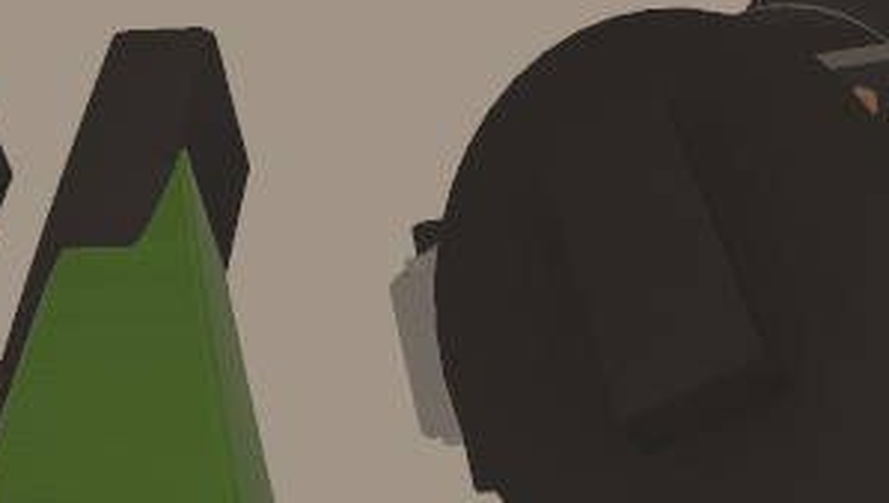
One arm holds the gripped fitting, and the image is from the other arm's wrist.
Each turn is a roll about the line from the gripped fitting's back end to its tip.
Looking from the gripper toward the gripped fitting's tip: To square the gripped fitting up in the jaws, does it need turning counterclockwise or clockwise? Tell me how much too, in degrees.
Counterclockwise, 15.3°
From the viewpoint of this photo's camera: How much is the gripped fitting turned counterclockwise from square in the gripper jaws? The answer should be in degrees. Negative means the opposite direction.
15.3
